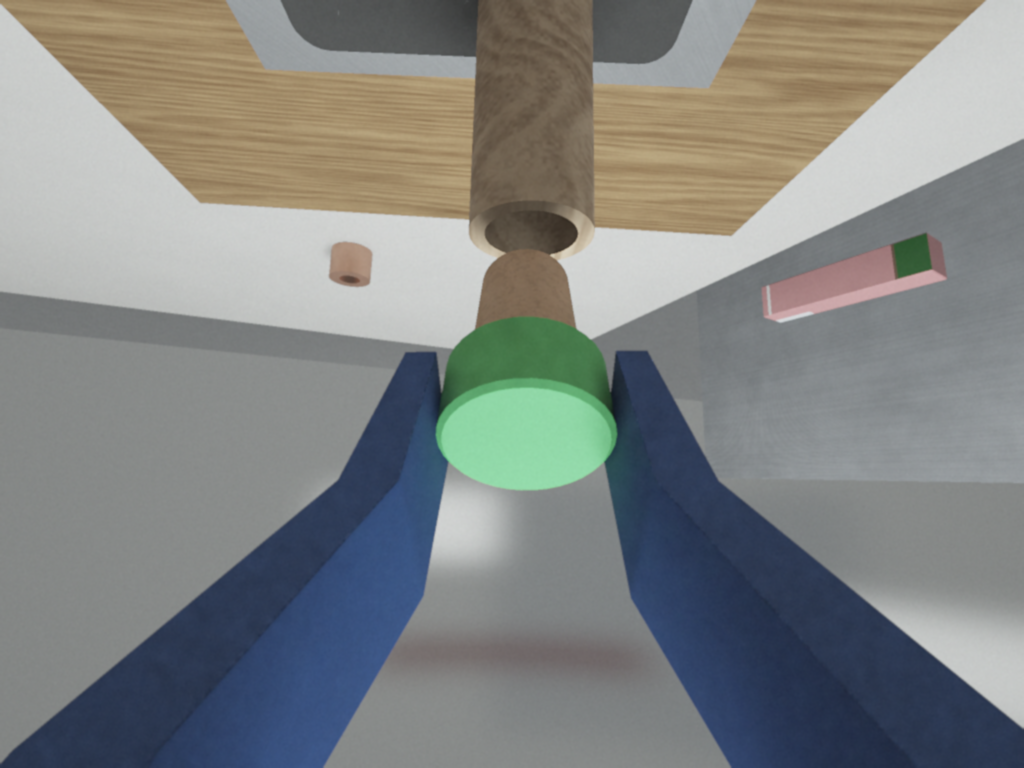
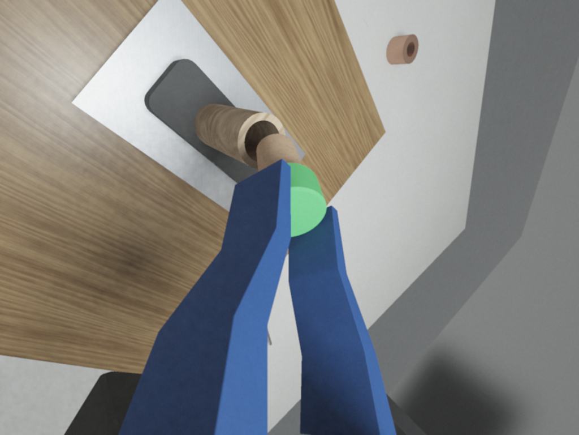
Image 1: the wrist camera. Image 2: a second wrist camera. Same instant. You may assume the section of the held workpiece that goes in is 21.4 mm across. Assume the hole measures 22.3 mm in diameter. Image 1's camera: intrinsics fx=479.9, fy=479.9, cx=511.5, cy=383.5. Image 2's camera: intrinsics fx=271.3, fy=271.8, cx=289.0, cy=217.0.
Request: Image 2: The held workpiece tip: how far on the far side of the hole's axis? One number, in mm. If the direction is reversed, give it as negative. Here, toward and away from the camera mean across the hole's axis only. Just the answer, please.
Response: +0.3
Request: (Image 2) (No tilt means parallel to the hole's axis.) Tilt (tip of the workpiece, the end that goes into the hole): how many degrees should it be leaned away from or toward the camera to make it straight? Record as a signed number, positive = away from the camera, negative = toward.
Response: -14°
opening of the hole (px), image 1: x=531, y=235
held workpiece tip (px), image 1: x=525, y=287
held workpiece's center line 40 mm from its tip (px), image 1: x=525, y=424
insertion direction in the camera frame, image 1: [0.02, -0.98, 0.19]
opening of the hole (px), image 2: x=262, y=141
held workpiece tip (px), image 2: x=275, y=151
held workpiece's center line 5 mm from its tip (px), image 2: x=277, y=157
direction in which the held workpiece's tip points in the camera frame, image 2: [-0.17, -0.75, 0.64]
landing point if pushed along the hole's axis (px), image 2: x=262, y=146
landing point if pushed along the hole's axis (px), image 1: x=526, y=231
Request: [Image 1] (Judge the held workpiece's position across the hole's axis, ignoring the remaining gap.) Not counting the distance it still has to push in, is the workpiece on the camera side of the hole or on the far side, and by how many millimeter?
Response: On the camera side, 2.0 mm.
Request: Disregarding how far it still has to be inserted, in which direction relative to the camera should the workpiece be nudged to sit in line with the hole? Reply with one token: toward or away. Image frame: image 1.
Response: away
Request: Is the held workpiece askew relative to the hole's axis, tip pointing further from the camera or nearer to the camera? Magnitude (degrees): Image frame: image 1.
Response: further, 32 deg
